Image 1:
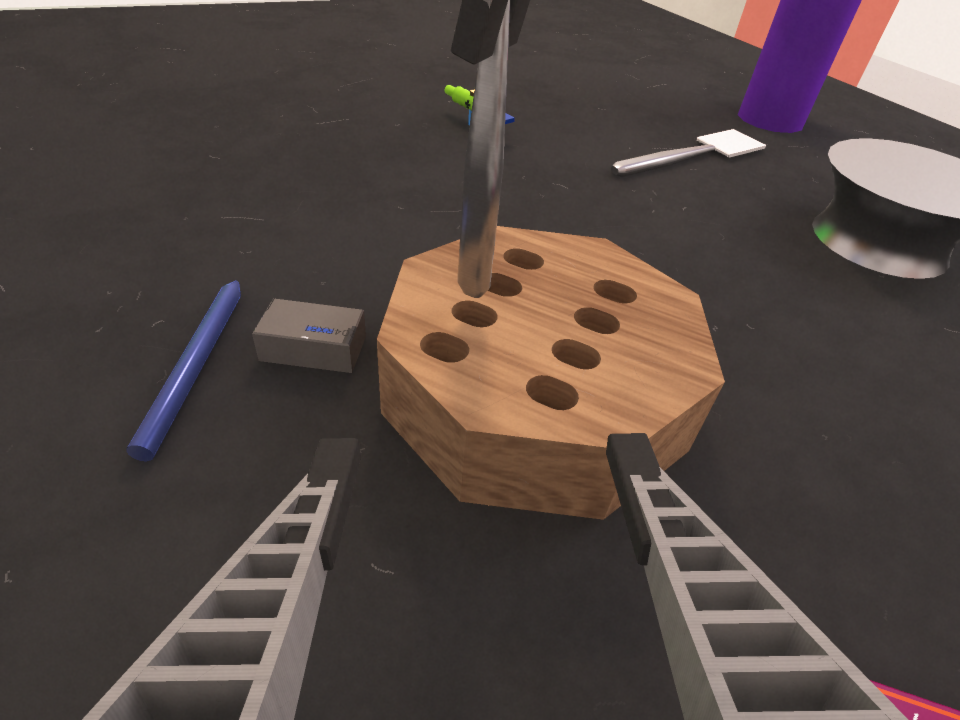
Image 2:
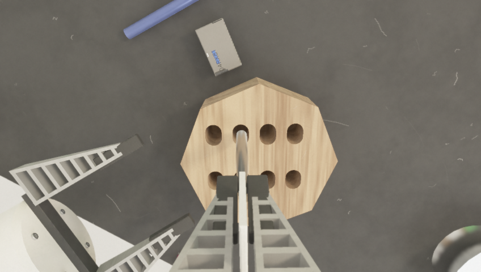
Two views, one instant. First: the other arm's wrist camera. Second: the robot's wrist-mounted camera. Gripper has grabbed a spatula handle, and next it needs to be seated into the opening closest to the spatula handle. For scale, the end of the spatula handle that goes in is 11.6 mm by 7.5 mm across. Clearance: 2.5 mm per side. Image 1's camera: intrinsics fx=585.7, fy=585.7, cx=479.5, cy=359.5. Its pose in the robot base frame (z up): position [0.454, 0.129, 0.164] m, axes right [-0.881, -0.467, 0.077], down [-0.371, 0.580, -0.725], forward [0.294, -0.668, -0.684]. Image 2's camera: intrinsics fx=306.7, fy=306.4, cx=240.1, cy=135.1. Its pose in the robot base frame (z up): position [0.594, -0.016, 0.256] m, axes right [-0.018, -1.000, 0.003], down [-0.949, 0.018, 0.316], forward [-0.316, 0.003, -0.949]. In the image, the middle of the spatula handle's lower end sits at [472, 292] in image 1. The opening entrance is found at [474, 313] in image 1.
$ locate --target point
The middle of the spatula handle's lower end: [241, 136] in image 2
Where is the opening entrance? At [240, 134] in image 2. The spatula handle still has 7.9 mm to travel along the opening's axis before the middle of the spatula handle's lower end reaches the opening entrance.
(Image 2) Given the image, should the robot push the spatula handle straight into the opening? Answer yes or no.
Yes. It's lined up and straight, so guide it straight in.
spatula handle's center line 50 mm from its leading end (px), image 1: [485, 150]
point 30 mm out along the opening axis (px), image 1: [481, 238]
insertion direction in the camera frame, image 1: [-0.08, 0.73, 0.68]
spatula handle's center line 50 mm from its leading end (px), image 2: [242, 163]
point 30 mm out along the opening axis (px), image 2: [240, 149]
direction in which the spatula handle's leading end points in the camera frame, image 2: [0.00, -0.32, 0.95]
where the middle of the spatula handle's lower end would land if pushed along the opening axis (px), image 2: [241, 132]
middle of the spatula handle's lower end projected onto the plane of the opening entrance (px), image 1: [471, 311]
